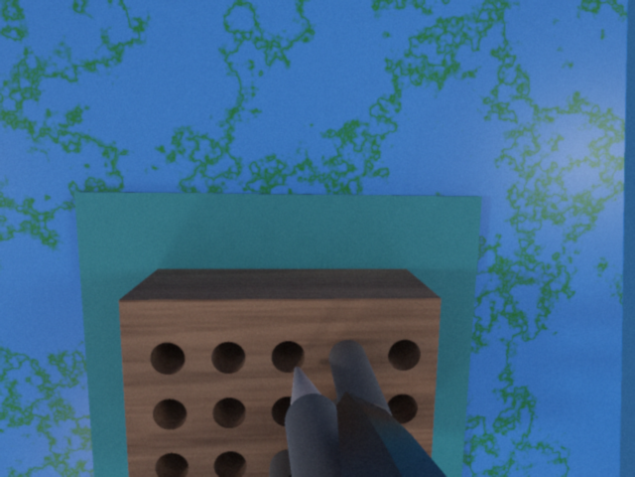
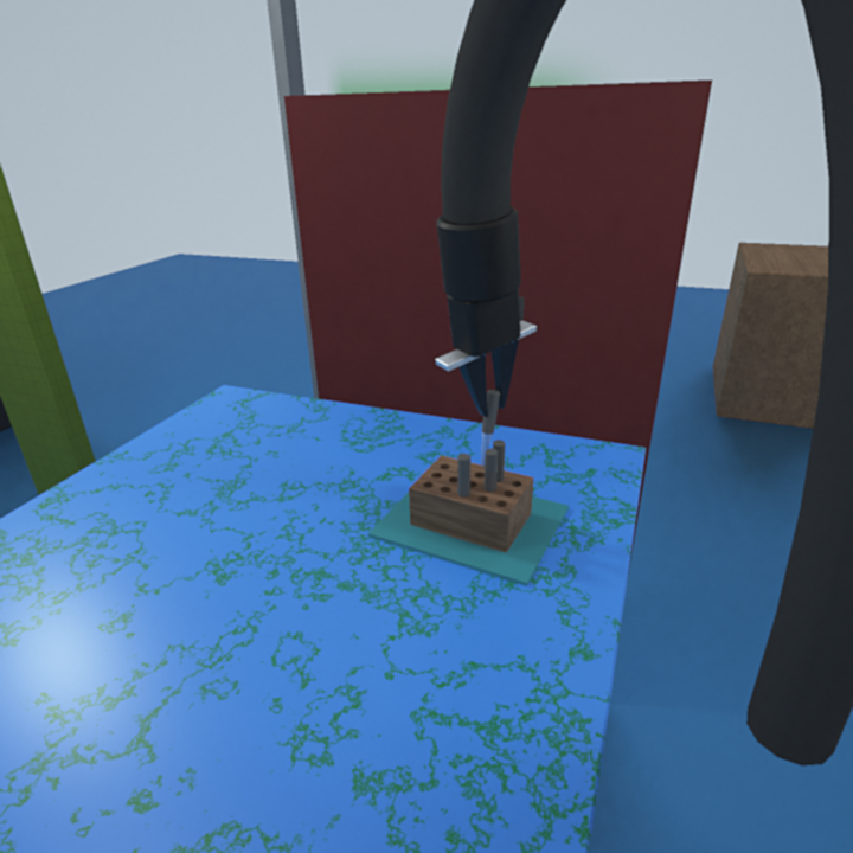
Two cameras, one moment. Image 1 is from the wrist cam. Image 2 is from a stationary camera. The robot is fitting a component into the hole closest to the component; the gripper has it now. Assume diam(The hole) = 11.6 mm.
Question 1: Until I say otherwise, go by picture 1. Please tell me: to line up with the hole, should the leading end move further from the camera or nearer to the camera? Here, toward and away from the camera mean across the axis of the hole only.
Nearer

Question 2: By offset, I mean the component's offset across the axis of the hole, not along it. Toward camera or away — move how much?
2.0 mm toward the camera.

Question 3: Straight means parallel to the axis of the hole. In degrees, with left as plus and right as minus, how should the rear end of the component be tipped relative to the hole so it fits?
+3°

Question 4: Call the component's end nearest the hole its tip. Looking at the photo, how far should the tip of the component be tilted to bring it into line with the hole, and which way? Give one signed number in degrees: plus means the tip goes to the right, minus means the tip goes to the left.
3°

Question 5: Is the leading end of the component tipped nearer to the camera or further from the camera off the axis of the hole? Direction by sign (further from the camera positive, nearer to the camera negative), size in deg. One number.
+10

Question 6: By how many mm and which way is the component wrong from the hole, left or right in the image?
2.9 mm right

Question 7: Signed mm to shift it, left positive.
2.9 mm
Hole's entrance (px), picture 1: [288, 356]
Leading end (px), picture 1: [297, 369]
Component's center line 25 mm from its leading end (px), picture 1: [304, 394]
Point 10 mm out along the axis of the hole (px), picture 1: [288, 369]
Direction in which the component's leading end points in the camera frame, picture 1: [-0.12, 0.02, 0.99]
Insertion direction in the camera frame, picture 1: [-0.07, -0.16, 0.99]
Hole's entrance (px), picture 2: [479, 474]
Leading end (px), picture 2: [481, 471]
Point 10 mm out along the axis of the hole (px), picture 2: [479, 466]
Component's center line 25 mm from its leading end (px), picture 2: [485, 449]
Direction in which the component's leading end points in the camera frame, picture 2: [-0.11, 0.93, 0.34]
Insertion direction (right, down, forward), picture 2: [0.02, 0.88, 0.47]
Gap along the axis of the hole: 6.1 mm
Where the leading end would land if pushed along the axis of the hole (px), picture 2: [481, 476]
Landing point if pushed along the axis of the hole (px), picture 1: [297, 361]

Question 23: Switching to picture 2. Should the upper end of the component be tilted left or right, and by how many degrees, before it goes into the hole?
Left, 7 degrees

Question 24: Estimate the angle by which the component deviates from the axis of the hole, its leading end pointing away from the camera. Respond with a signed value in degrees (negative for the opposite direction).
-9
